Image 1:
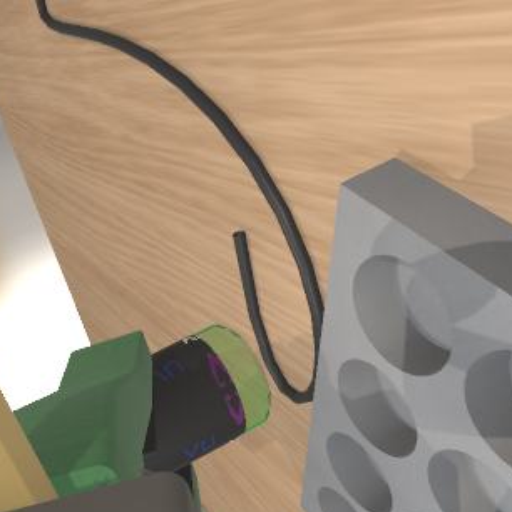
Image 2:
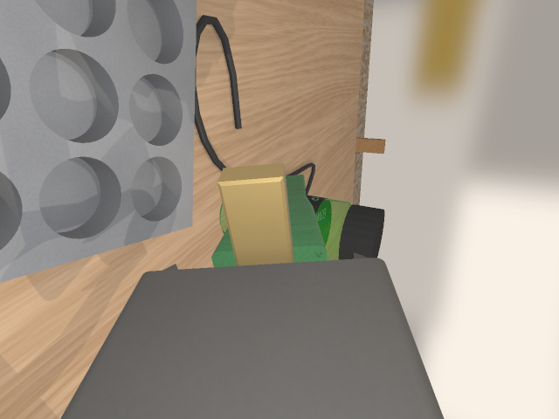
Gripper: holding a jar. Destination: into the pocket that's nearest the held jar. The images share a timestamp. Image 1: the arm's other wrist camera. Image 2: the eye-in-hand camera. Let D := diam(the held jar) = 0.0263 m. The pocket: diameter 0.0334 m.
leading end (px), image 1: (243, 371)
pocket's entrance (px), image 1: (398, 317)
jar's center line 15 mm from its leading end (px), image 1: (188, 399)
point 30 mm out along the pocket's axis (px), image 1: (299, 369)
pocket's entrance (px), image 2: (158, 189)
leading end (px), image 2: (233, 211)
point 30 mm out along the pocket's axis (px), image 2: (205, 197)
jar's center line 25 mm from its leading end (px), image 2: (281, 221)
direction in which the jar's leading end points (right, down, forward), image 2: [-0.90, -0.17, 0.40]
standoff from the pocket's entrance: 43.5 mm
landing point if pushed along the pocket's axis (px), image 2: (164, 198)
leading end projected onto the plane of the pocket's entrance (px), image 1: (391, 293)

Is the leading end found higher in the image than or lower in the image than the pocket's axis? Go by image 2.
lower

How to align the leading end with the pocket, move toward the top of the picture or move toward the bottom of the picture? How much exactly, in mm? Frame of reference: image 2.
4.1 mm up

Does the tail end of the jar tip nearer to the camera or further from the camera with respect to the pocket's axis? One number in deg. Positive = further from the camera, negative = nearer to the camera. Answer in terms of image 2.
0

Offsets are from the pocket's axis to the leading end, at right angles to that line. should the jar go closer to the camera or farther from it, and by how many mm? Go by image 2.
closer to the camera, 4.8 mm
